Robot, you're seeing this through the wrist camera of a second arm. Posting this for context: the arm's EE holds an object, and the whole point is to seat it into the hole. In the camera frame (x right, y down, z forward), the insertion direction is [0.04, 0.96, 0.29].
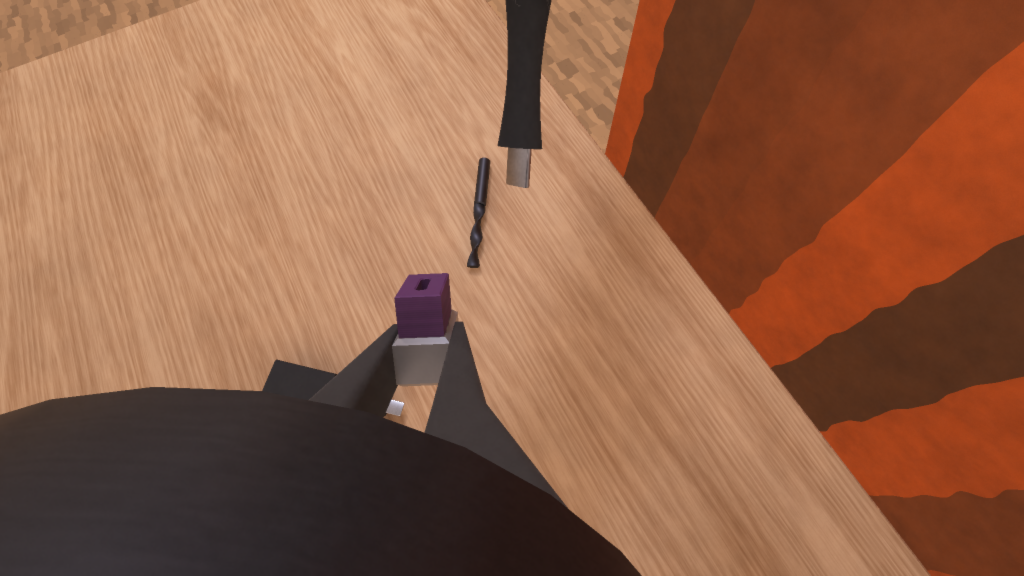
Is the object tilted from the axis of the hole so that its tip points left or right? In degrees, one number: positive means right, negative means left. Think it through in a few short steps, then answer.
Tip at (517, 186)
30 mm back along its center line: (524, 64)
If it were straight, that would be at (513, 64)
The difference has a component of 11.4 px right
At about 4.01 px/mm, that's 11.4 / 4.01 = 2.8 mm
Its tail end leans asin(2.8 / 30) = 5° that way, so its tip points left
Final answer: -5
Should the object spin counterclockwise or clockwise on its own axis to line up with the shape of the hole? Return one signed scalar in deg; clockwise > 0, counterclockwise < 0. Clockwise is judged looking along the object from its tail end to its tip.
38
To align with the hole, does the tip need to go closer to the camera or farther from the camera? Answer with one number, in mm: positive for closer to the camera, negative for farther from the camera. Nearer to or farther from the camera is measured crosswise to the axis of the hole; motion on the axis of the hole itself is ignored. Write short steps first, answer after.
Tip at (517, 186), hole at (423, 283)
Gap along the axis ≈ 22.4 mm
Pushed straight in, it lands at (520, 267)
Its miss has a component of 10.0 px farther from the camera
Scale that way ≈ 1.07 px/mm
Offset = 10.0 / 1.07 = 9.3 mm
Final answer: 9.3
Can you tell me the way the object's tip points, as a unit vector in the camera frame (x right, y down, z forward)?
[-0.05, 0.96, 0.29]
